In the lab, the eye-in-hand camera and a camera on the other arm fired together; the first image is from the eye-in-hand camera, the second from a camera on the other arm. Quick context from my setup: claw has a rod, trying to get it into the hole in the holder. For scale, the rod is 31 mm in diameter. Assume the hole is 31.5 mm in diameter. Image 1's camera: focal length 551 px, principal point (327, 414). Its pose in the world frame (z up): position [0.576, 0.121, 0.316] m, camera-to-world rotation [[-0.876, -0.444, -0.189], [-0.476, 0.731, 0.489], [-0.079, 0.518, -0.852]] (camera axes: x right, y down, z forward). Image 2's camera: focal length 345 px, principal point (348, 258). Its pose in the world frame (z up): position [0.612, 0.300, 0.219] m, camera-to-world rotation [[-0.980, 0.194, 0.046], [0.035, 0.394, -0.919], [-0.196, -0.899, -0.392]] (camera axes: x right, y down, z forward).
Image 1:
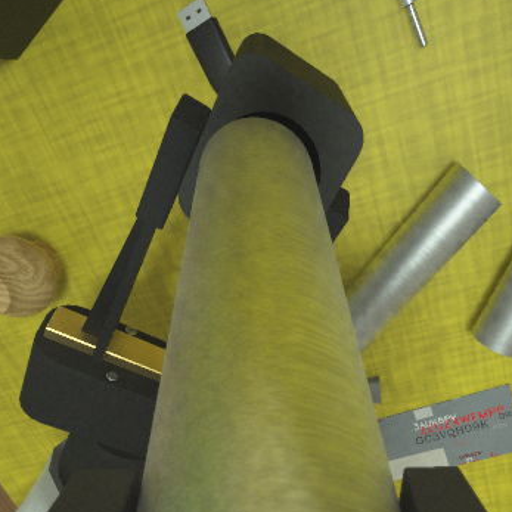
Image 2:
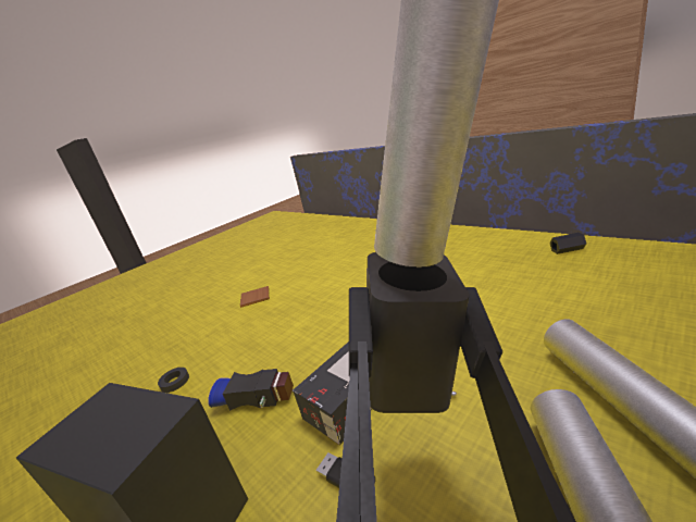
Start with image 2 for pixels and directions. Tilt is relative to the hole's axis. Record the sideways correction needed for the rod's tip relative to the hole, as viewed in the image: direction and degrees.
Right, 4°
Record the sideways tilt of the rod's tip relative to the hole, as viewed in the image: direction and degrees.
Left, 4°
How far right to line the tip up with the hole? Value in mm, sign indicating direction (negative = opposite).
3
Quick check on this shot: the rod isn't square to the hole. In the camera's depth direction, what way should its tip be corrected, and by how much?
Toward the camera, 2°
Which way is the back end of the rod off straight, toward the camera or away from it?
Toward the camera, by 2°.
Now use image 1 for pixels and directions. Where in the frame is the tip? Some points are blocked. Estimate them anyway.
(257, 179)
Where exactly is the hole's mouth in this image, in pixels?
(266, 172)
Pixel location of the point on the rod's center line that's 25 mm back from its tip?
(258, 217)
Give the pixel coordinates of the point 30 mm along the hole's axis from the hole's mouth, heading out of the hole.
(265, 205)
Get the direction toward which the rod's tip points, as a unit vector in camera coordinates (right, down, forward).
[-0.11, -0.67, 0.73]
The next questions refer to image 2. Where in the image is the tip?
(408, 249)
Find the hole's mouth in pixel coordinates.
(412, 273)
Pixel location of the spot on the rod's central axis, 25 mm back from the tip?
(417, 196)
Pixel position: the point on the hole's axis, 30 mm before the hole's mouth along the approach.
(417, 211)
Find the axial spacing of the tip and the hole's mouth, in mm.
12
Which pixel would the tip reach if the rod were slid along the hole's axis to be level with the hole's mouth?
(406, 273)
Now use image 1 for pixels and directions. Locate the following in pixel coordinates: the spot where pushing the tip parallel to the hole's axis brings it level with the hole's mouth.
(258, 167)
